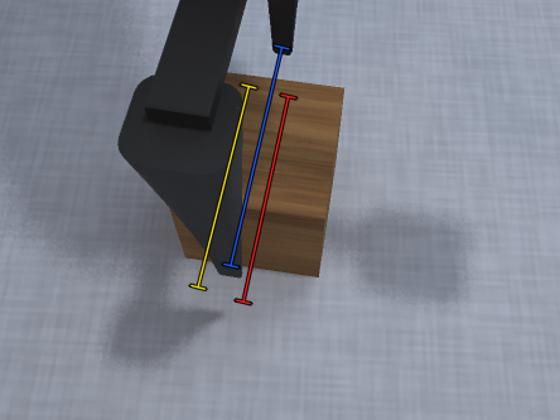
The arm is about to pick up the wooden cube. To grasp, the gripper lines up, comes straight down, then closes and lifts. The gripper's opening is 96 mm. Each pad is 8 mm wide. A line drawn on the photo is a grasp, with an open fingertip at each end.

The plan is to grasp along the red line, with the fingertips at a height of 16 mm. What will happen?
It's held firmly, and lifts cleanly.
